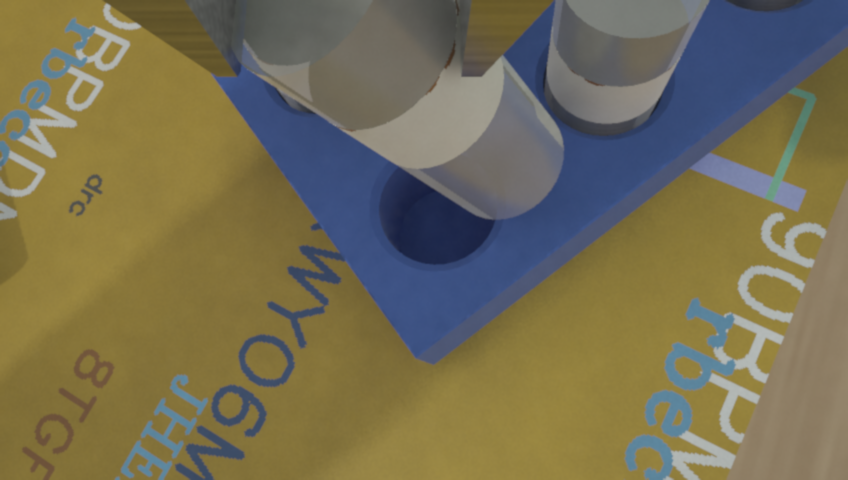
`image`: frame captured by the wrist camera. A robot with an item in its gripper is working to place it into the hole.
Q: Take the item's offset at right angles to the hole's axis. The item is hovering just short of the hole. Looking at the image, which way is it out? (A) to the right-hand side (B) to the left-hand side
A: A

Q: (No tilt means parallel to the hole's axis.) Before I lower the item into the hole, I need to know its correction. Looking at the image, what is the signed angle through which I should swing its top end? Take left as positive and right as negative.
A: -22°

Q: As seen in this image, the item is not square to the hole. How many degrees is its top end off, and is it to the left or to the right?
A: 22 degrees, to the left

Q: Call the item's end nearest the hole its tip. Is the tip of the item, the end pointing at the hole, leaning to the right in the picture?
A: Yes

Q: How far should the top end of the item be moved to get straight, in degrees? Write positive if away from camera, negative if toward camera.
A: -5°

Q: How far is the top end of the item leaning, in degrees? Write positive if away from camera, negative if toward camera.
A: +5°

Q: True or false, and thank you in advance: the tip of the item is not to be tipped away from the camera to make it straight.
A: False

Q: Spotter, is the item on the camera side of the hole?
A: No
